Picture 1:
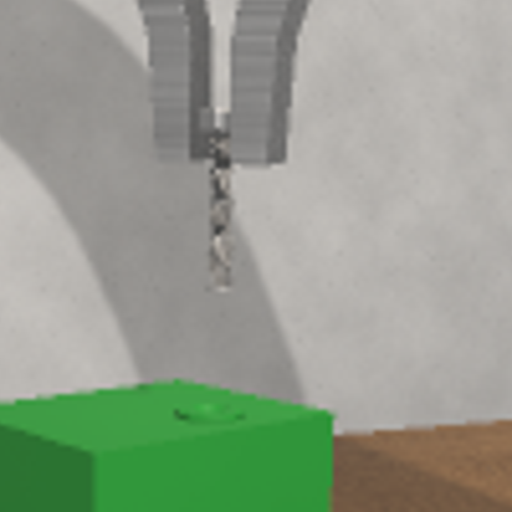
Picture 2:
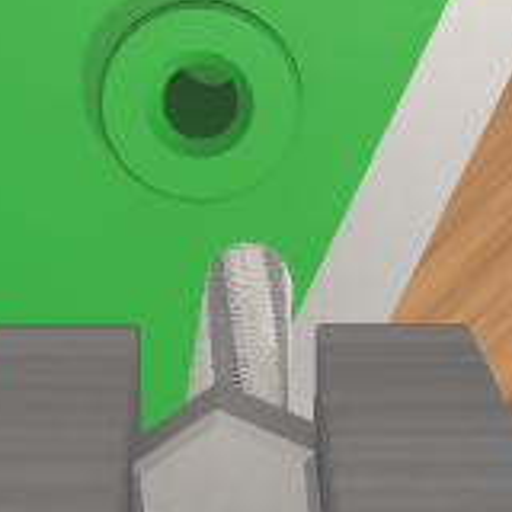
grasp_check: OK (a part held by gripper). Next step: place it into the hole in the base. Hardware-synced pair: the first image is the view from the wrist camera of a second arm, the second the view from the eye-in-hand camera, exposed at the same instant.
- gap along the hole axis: 2.41 cm
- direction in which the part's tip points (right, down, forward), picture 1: [-0.01, 0.99, 0.14]
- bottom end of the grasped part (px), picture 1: (220, 289)
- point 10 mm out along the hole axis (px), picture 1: (211, 358)
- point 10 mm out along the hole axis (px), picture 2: (191, 136)
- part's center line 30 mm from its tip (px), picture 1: (222, 129)
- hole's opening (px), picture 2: (199, 105)
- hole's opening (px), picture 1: (210, 408)
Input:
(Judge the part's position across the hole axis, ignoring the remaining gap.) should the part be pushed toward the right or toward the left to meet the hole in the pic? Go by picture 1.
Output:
toward the left
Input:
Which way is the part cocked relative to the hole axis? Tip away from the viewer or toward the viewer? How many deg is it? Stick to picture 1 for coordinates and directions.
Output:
0°
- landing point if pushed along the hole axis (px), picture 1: (218, 415)
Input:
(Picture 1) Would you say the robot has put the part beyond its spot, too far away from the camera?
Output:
No
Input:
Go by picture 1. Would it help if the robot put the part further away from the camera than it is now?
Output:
Yes
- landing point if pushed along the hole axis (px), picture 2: (259, 182)
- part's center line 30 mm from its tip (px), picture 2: (229, 479)
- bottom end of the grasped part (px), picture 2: (249, 282)
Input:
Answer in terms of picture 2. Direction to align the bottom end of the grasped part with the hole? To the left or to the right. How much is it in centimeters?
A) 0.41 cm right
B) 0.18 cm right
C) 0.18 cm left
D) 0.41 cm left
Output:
D
